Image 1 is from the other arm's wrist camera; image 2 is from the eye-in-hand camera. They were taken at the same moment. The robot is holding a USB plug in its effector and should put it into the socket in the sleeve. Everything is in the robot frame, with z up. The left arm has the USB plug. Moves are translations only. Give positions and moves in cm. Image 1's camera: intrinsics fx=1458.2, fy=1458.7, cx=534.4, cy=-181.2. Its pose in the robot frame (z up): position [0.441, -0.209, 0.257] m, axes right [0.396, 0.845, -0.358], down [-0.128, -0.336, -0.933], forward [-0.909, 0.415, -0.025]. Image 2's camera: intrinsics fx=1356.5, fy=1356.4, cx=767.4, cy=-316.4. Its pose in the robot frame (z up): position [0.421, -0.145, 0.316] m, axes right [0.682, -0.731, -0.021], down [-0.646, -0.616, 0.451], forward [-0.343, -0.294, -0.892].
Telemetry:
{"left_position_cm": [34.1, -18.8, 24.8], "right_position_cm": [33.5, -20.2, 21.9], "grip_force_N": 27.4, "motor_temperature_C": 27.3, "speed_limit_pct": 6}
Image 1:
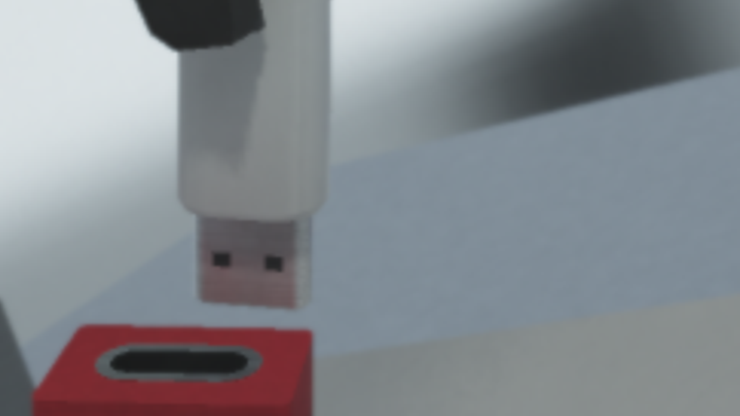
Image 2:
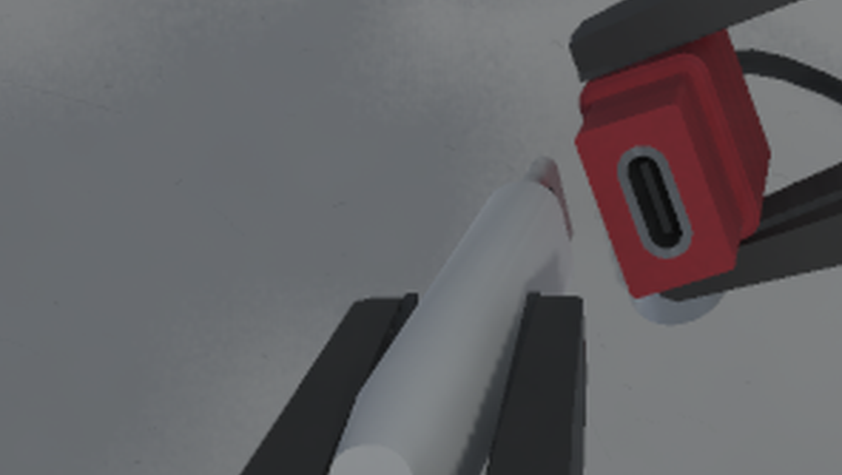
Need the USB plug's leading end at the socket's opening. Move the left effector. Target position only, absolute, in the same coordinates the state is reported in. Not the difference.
[34.7, -19.5, 24.8]
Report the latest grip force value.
27.4 N
